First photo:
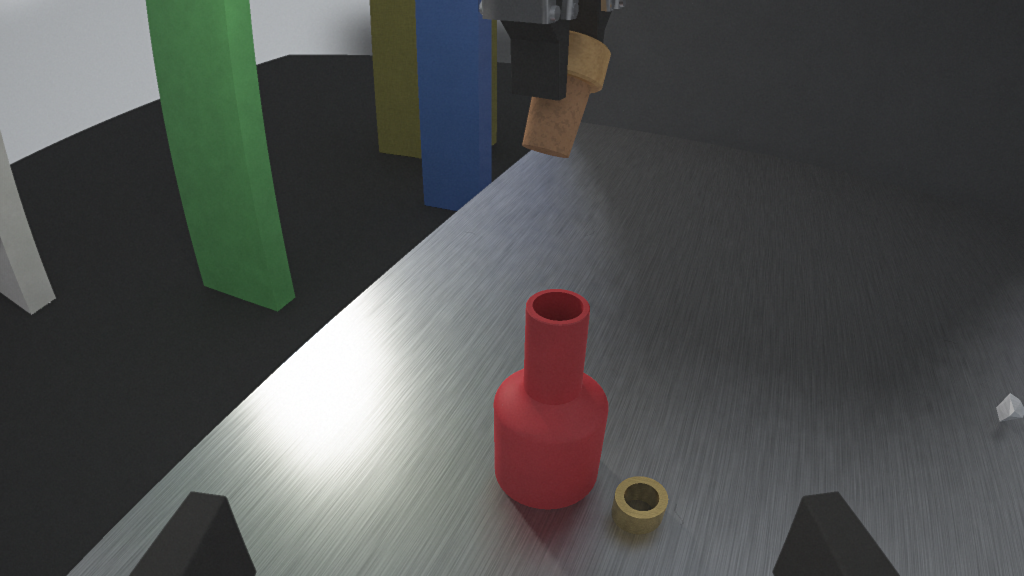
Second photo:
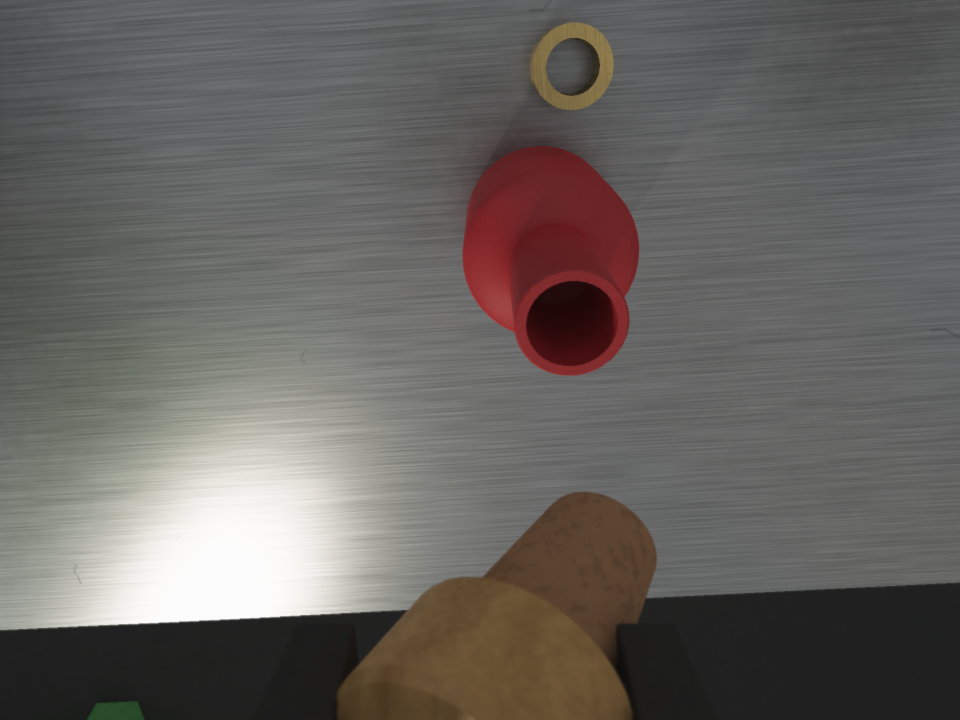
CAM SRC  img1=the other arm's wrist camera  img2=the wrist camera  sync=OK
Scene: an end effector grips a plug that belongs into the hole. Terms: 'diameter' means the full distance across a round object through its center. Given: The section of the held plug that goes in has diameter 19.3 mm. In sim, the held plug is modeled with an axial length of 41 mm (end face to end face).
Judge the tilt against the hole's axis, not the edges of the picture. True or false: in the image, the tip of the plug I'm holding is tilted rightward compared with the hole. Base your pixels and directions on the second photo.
True
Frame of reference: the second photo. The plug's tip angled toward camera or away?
away
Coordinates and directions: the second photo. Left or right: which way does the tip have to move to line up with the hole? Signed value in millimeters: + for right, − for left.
5
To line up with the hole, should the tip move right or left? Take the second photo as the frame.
Right
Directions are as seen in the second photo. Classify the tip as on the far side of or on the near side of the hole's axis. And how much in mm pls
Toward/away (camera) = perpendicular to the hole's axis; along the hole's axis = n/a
Far side, 8 mm
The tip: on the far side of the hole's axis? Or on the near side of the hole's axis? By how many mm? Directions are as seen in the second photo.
Far side, 8 mm
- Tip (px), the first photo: (545, 151)
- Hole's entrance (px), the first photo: (558, 305)
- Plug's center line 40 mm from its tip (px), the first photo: (573, 45)
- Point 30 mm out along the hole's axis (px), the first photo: (562, 236)
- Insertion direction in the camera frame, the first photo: [-0.01, 0.84, 0.54]
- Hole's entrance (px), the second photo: (571, 324)
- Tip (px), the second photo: (597, 544)
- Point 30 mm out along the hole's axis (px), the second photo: (591, 388)
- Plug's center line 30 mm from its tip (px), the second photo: (498, 707)
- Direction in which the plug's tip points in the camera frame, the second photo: [0.48, -0.32, 0.82]
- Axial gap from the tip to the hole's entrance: 60 mm
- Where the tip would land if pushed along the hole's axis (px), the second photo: (556, 363)
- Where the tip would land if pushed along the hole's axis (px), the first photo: (539, 296)
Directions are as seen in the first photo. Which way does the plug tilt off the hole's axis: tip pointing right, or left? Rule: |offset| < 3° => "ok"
Left
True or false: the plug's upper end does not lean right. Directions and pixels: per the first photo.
false
